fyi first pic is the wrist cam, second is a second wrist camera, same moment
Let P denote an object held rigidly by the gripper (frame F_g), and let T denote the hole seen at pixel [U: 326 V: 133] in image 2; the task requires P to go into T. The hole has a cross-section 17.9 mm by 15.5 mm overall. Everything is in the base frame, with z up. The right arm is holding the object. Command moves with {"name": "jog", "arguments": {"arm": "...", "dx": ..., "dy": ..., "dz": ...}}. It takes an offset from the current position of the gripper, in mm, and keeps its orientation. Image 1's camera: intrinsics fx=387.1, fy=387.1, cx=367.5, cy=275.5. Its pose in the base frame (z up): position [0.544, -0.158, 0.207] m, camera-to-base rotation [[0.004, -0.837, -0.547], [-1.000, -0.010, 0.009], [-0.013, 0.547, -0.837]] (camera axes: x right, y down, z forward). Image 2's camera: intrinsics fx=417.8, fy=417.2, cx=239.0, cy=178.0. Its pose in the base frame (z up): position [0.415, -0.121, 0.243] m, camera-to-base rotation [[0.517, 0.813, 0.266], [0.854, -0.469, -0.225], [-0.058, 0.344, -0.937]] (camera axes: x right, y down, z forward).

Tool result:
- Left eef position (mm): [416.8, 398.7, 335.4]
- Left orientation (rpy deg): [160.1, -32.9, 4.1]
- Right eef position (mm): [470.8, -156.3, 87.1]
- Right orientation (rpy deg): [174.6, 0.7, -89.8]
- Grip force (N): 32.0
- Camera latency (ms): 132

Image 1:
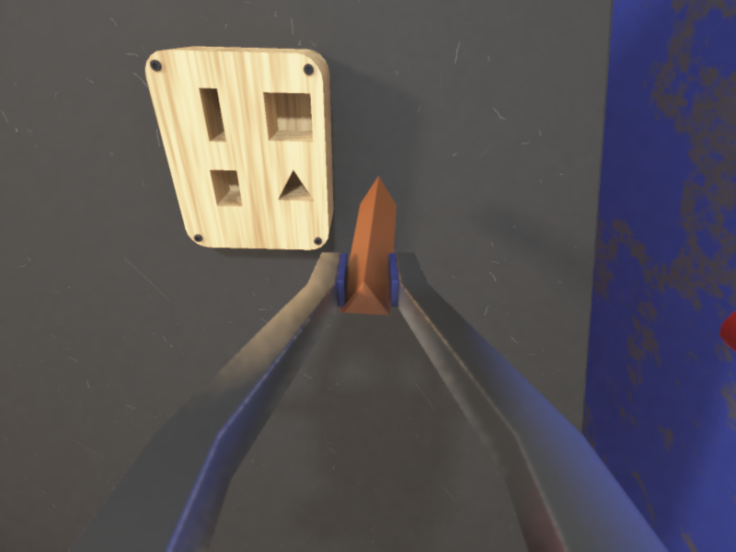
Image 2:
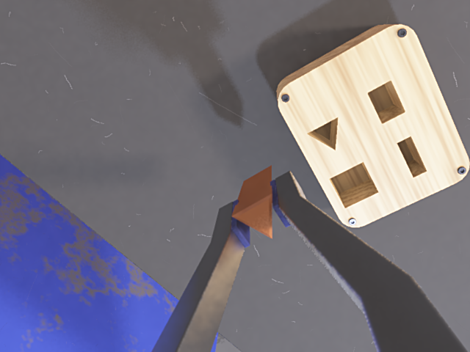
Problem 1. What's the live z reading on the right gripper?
87.1
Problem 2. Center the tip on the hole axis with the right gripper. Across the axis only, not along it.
{"name": "jog", "arguments": {"arm": "right", "dx": -2.4, "dy": 39.9, "dz": 0.0}}
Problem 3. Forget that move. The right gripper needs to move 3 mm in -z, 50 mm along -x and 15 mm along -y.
{"name": "jog", "arguments": {"arm": "right", "dx": -50.0, "dy": -15.0, "dz": -3.0}}
